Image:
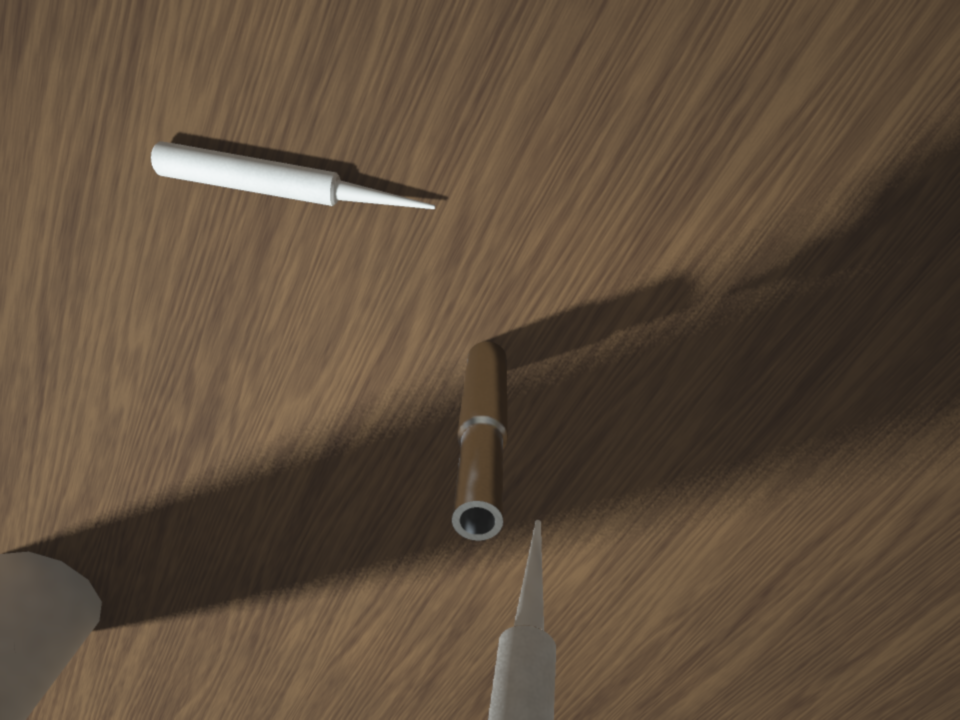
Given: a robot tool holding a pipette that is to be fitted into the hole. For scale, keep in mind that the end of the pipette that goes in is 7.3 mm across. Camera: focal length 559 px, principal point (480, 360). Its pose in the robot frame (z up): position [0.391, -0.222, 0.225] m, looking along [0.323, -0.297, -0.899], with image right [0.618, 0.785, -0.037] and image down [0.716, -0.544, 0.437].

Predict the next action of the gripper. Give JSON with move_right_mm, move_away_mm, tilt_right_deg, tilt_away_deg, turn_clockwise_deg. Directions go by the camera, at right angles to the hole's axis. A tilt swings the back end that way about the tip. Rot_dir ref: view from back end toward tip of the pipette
{"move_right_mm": -16.9, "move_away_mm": -0.1, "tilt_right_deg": 7, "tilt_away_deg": 0, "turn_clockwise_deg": 0}
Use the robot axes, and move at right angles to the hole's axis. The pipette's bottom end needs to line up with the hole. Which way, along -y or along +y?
-y
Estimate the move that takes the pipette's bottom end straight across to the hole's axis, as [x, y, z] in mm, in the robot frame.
[-10.1, -13.6, 0.0]
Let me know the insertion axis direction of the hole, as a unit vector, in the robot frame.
[0.00, 0.00, -1.00]
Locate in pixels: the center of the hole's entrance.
(477, 521)
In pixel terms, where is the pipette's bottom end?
(538, 522)
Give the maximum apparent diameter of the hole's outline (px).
36 px
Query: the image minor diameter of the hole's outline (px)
27 px
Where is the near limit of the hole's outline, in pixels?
(476, 507)
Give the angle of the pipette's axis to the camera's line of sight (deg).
42°
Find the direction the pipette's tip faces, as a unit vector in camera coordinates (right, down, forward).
[0.15, -0.43, 0.89]
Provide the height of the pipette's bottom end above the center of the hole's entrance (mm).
0.2 mm
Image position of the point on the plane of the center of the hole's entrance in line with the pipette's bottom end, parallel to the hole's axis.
(538, 521)
